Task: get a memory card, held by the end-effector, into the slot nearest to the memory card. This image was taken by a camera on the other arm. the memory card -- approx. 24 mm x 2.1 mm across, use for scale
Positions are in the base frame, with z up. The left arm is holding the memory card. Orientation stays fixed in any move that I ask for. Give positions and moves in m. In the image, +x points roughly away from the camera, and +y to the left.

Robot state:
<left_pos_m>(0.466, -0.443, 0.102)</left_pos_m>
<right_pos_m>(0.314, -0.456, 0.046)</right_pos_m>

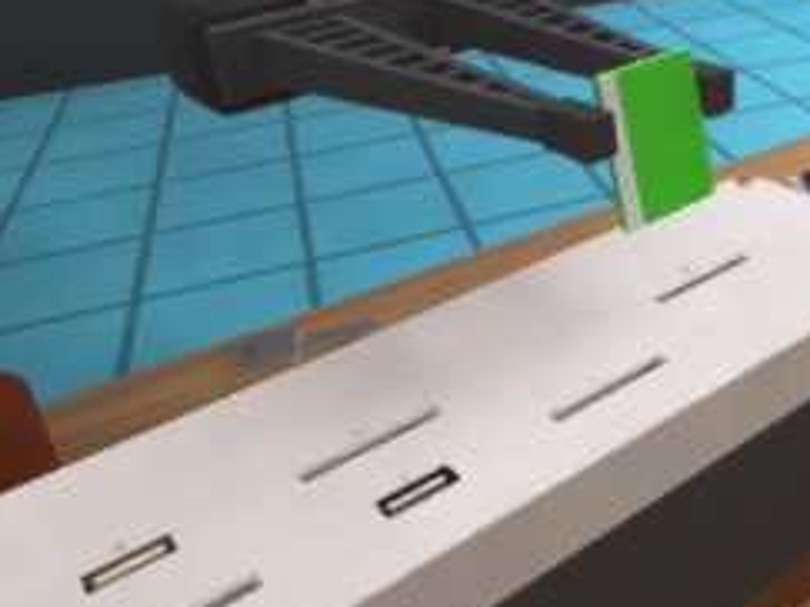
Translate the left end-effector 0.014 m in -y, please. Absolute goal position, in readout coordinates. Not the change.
(0.466, -0.457, 0.102)
